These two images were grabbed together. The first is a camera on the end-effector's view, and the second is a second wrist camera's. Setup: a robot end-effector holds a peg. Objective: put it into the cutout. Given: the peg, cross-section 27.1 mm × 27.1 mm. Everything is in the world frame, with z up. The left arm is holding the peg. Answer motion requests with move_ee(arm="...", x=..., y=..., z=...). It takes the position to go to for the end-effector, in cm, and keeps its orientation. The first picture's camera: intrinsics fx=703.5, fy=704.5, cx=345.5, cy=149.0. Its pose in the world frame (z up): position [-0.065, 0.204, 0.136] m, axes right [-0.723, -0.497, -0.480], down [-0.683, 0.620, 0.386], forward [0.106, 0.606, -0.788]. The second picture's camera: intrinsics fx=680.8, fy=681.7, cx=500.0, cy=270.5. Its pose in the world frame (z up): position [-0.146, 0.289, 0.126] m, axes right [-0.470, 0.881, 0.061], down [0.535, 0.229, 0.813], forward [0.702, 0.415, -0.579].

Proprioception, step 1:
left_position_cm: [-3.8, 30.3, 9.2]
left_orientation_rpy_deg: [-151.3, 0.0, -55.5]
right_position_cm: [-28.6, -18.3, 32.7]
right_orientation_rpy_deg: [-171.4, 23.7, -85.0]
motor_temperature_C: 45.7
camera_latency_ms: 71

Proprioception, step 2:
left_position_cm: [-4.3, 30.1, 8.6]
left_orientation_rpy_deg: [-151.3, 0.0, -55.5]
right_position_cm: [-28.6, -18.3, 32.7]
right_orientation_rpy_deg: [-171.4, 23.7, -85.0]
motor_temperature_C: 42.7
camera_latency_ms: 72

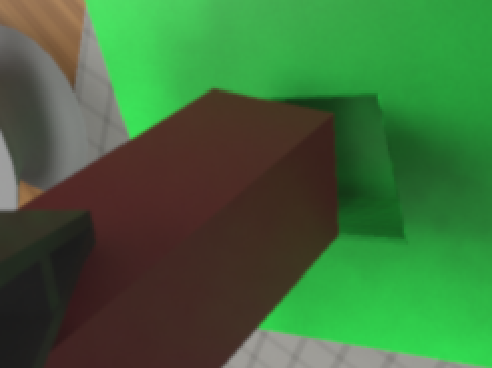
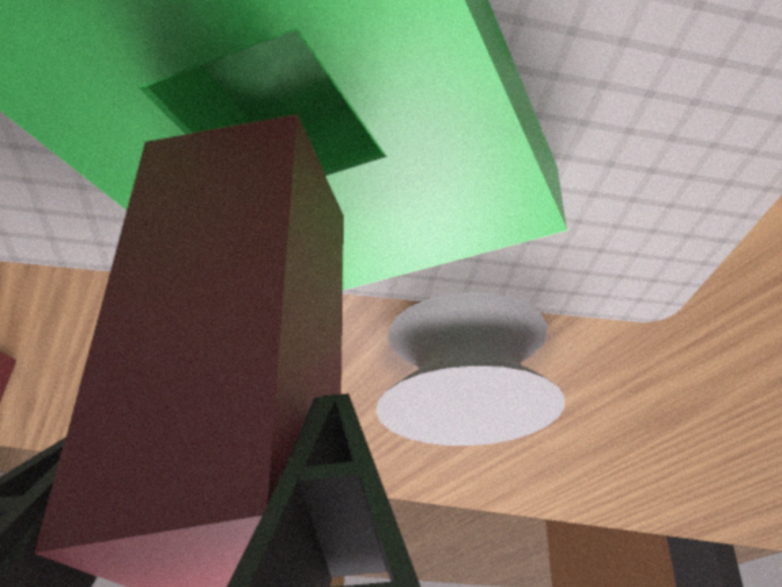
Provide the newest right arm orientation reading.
[-171.4, 23.7, -85.0]

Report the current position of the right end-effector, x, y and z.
[-28.6, -18.3, 32.7]
